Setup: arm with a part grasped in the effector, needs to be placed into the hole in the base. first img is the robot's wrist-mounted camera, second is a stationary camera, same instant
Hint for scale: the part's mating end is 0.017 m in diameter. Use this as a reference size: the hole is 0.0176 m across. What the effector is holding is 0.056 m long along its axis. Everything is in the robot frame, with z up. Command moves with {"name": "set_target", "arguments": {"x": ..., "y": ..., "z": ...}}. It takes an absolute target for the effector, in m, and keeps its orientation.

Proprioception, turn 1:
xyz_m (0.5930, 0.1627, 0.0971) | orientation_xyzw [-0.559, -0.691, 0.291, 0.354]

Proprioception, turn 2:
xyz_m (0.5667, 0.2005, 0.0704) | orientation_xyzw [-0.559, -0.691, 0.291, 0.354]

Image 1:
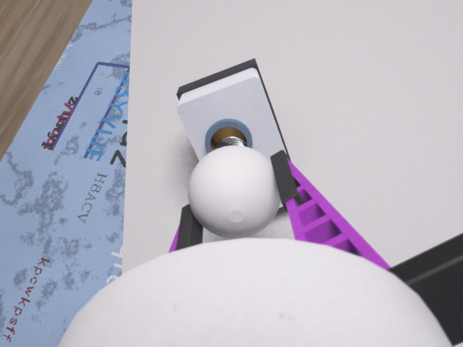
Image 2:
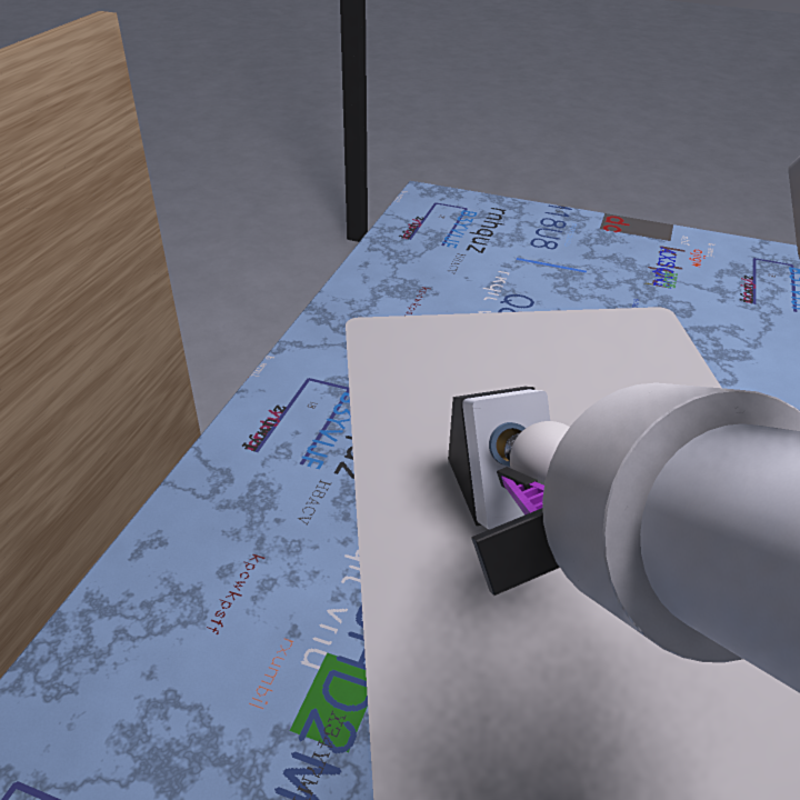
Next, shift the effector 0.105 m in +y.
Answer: {"name": "set_target", "arguments": {"x": 0.5667, "y": 0.3055, "z": 0.0704}}
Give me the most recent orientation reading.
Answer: [-0.559, -0.691, 0.291, 0.354]
